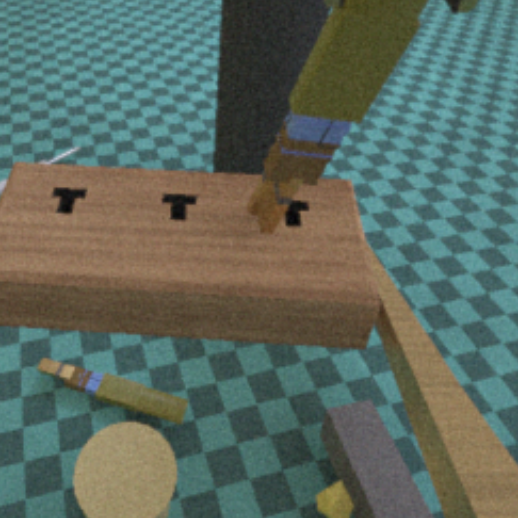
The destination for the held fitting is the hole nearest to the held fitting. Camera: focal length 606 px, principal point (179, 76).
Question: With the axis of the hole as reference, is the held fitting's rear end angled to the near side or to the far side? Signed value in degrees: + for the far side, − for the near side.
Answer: -3

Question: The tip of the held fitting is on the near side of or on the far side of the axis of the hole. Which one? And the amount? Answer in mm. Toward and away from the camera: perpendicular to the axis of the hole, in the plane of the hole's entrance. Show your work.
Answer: Tip at (263, 220), hole at (292, 213)
Gap along the axis ≈ 2.0 mm
Pushed straight in, it lands at (262, 226)
Its miss has a component of 18.6 px to the near side
Scale that way ≈ 3.0 px/mm
Offset = 18.6 / 3.0 = 6.2 mm
=> 6.2 mm to the near side

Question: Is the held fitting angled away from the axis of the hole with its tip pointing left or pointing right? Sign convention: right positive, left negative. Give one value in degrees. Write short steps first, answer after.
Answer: Tip at (263, 220)
50 mm back along its center line: (346, 71)
If it were straight, that would be at (287, 49)
The difference has a component of 61.2 px right
At about 5.24 px/mm, that's 61.2 / 5.24 = 11.7 mm
Its rear end leans asin(11.7 / 50) = 14° that way, so its tip points left
=> -14
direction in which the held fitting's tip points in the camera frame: [-0.23, 0.73, 0.65]
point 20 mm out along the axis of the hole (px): (302, 154)
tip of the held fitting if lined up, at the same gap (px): (293, 207)
